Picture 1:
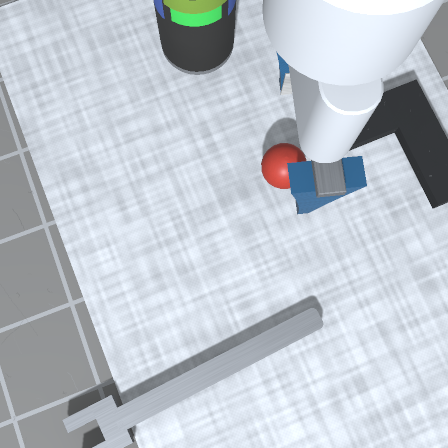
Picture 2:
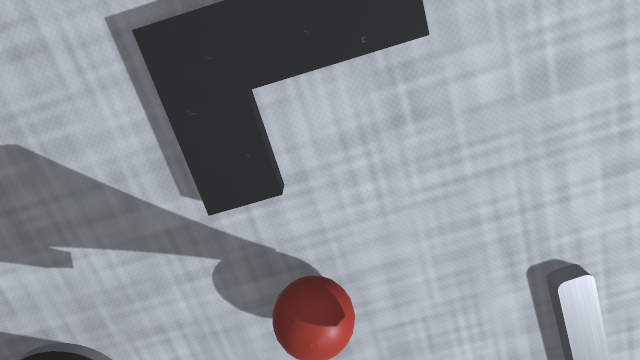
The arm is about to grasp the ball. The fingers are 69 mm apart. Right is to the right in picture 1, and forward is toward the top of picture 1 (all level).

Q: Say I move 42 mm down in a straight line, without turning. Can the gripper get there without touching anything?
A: Yes
